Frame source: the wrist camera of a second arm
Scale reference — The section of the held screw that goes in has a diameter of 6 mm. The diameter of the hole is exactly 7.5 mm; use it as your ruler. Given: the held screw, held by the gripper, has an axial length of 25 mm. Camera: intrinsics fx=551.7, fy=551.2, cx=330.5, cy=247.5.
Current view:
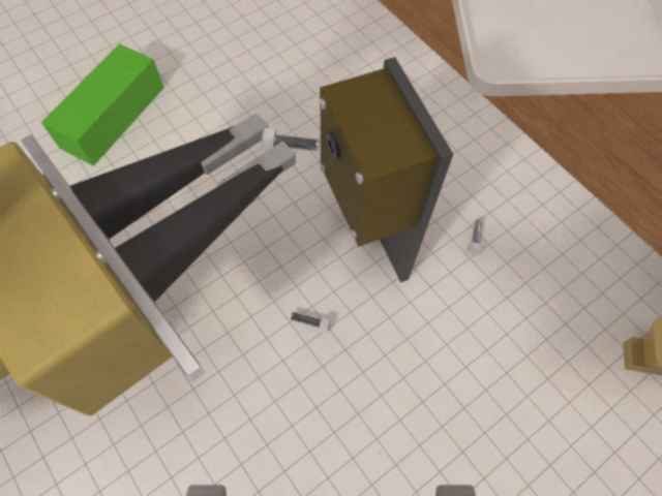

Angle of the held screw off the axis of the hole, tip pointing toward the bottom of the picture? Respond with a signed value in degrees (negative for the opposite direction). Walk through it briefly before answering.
Tip at x=318, y=145
20 mm back along its center line: x=274, y=140
If it were straight, that would be at x=276, y=158
The difference has a component of 18.0 px toward the top of the picture
At about 2.27 px/mm, that's 18.0 / 2.27 = 7.9 mm
Its rear end leans asin(7.9 / 20) = 23° that way, so its tip points toward the bottom of the picture
Final answer: 23

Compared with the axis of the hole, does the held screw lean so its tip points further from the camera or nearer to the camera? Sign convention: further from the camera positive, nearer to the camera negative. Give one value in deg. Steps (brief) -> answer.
If it were straight, the held screw would be seen about 78° from end-on
It's seen about 95° from end-on
Its rear end leans 95 - 78 = 17° further from the camera, so its tip points nearer to the camera
Final answer: -17

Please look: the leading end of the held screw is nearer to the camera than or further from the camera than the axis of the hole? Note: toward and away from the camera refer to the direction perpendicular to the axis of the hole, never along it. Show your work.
Tip at x=318, y=145, hole at x=330, y=146
Gap along the axis ≈ 9.1 mm
Pushed straight in, it lands at x=336, y=139
Its miss has a component of 8.0 px nearer to the camera
Scale that way ≈ 0.5 px/mm
Offset = 8.0 / 0.5 = 16.0 mm
Final answer: nearer
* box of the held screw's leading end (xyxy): [317, 138, 319, 151]
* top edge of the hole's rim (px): x=328, y=139
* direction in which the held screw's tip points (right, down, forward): [0.99, 0.12, -0.04]
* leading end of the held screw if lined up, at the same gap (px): x=313, y=152
